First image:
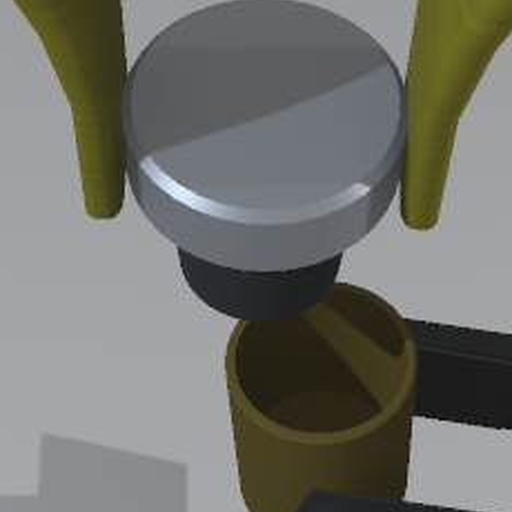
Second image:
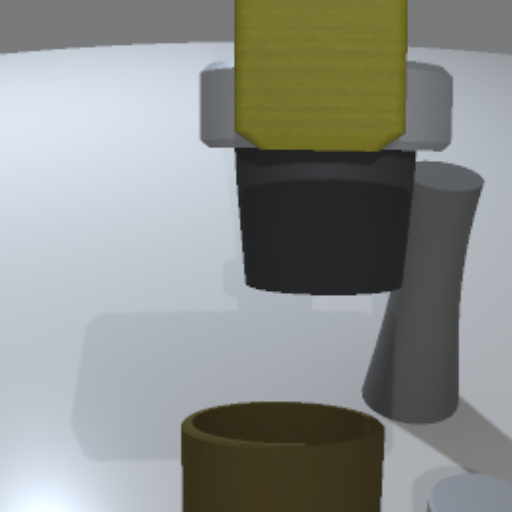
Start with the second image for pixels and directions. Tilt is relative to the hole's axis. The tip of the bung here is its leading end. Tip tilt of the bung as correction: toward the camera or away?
As correction, the tip should be tilted 4° toward the camera.
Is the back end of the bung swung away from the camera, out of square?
No
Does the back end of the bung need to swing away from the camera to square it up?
Yes
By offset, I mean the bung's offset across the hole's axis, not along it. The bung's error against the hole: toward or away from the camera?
Away
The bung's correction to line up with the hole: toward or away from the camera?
Toward
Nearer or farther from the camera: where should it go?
nearer
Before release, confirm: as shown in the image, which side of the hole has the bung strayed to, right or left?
Right
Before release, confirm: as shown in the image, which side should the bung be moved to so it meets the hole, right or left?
Left
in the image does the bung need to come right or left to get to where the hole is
left
